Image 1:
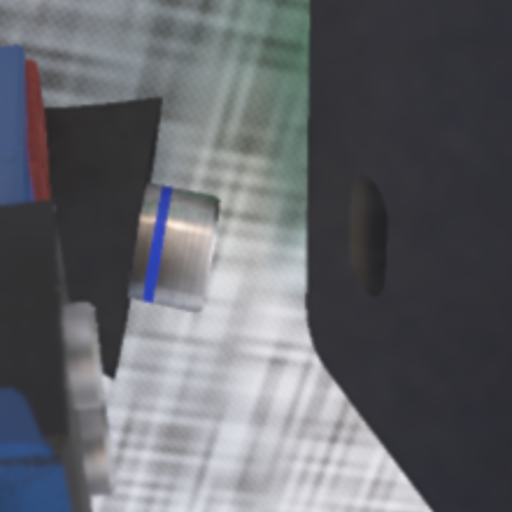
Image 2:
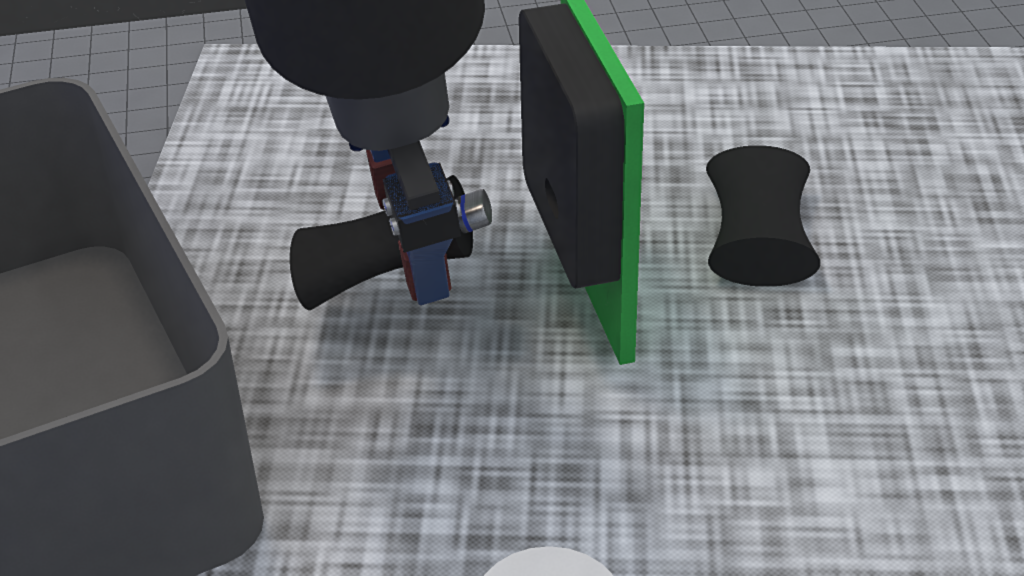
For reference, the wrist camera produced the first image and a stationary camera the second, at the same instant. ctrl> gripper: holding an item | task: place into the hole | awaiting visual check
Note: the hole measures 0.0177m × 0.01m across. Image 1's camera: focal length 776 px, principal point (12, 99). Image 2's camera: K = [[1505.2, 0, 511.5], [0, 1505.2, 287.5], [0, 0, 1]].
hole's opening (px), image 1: (367, 236)
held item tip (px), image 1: (210, 255)
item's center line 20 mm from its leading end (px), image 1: (70, 226)
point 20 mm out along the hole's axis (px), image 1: (229, 253)
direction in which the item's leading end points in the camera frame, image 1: [0.96, 0.17, -0.23]
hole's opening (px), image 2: (551, 198)
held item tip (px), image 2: (487, 206)
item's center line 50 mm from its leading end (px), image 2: (355, 251)
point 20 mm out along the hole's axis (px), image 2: (495, 208)
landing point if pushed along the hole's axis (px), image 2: (551, 195)
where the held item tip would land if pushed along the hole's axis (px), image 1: (371, 235)
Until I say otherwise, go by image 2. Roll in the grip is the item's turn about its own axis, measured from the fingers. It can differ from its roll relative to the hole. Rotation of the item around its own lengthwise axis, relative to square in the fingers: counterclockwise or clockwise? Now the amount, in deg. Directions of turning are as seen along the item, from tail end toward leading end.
counterclockwise, 25.1°
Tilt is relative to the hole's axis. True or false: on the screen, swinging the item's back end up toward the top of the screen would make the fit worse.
False
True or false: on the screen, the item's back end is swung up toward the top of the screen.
False
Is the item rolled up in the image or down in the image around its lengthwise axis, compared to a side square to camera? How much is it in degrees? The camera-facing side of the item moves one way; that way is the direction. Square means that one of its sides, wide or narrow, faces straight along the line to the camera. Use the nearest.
down, 28.9°
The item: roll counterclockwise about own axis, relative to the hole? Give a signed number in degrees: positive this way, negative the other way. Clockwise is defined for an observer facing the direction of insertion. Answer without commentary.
8.5
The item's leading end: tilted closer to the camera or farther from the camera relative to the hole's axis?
closer
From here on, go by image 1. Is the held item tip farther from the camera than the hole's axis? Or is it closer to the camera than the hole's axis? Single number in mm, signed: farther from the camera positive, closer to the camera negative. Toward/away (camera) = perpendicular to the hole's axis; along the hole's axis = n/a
-1
